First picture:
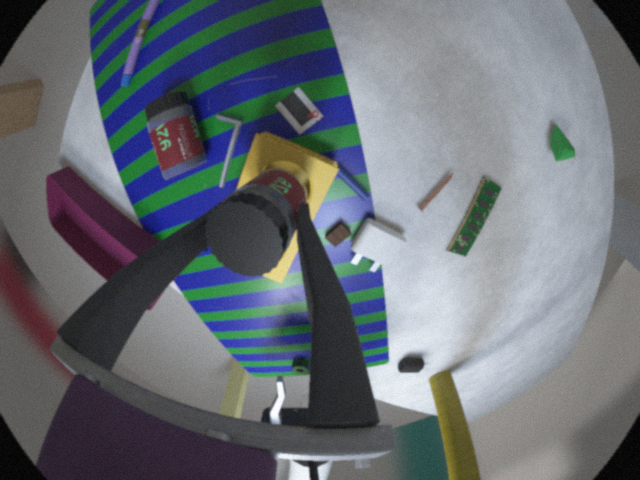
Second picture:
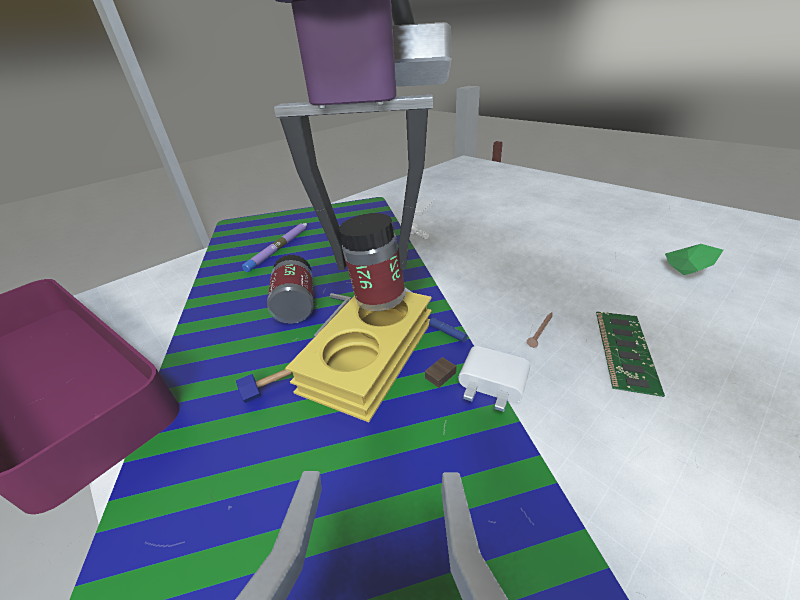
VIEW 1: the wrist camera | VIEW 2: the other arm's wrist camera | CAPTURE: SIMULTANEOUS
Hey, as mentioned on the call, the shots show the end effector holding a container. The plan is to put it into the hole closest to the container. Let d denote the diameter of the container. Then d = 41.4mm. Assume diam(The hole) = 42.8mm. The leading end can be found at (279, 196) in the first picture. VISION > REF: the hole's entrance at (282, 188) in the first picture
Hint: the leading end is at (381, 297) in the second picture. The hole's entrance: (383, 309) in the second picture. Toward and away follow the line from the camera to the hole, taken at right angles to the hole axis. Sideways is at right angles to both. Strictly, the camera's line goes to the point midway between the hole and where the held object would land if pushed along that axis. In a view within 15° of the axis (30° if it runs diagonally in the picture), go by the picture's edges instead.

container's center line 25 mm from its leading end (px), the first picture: (268, 208)
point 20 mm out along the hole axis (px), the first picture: (277, 197)
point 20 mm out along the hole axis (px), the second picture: (380, 289)
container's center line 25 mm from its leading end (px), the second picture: (375, 272)
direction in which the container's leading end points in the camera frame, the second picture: [0.15, 0.81, 0.57]
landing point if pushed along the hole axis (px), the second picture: (382, 310)
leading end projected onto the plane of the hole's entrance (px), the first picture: (282, 190)

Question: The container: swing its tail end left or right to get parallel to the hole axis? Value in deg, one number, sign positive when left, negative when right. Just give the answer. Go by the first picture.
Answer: -4.6

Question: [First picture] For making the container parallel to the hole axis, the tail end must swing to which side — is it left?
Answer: no

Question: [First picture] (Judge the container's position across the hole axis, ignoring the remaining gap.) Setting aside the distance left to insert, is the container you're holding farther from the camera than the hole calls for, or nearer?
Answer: Farther

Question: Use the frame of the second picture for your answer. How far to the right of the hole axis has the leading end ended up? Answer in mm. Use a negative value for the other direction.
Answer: -0.3

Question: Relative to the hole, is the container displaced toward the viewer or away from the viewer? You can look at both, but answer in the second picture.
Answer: Toward the viewer

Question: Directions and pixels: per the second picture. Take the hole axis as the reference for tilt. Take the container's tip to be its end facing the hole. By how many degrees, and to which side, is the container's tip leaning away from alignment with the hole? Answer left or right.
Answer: 5.0 degrees, right
